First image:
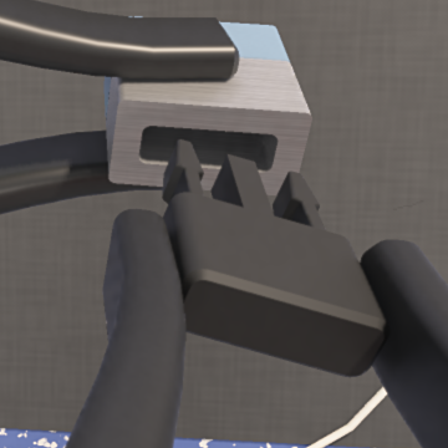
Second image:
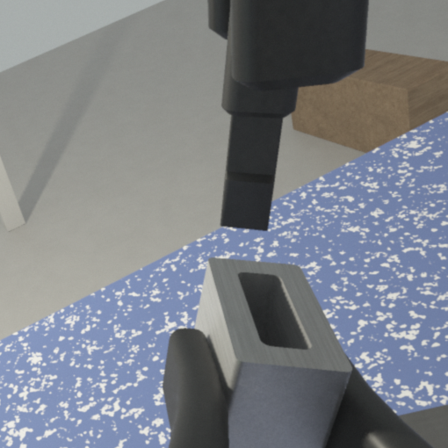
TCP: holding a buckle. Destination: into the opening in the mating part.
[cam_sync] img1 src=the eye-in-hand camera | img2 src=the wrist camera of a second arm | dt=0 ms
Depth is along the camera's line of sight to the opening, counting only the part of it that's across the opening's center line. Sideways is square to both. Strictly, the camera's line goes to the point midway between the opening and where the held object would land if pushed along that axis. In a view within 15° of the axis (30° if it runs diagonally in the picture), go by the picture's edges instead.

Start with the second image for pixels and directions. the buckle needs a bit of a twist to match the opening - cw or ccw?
ccw

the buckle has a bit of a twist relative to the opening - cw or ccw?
cw

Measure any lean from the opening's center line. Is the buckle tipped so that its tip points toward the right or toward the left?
Its tip points toward the right.

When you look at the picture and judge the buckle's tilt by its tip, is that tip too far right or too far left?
The tip is too far right.

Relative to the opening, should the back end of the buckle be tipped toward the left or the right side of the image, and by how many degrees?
Toward the right side, 5 degrees

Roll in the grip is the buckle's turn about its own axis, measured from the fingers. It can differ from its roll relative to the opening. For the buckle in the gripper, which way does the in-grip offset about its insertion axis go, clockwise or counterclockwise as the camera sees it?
clockwise

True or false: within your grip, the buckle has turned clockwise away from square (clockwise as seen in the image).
True

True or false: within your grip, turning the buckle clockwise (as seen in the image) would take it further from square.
True

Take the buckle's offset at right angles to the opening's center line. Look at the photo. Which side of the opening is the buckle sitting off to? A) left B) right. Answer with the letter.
A

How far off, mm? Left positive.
8.5 mm

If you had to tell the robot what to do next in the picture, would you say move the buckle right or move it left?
I'd say move it right.
